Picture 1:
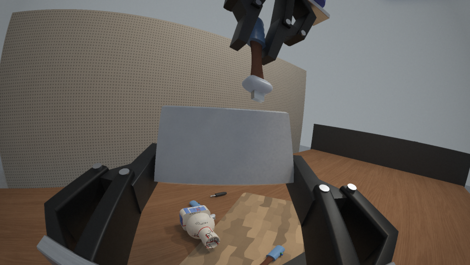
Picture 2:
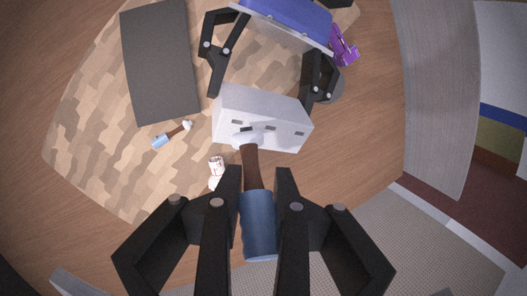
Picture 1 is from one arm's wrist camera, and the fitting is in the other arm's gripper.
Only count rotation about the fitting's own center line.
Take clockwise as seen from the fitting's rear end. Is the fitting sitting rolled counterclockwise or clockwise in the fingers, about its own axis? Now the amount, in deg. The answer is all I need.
5 degrees counterclockwise

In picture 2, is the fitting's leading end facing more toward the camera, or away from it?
away

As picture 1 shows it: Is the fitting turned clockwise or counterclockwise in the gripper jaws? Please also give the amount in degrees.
5 degrees clockwise

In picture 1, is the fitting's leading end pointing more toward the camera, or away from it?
toward
